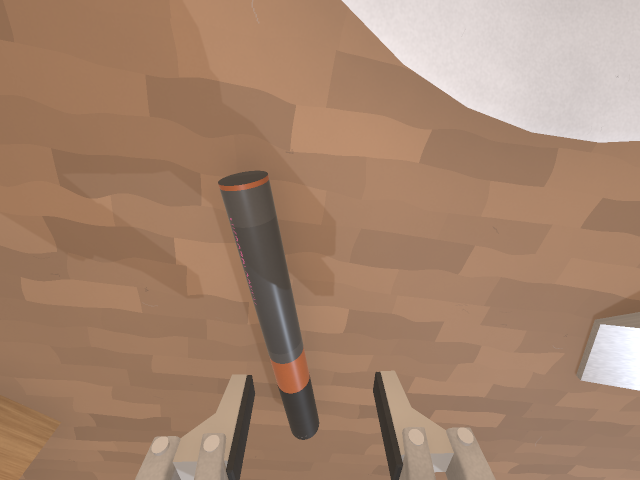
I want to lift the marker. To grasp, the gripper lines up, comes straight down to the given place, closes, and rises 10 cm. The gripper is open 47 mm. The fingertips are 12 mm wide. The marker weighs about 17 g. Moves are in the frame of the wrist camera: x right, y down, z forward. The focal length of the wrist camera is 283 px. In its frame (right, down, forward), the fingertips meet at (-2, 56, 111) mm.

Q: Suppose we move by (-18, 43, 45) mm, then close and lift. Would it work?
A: Yes
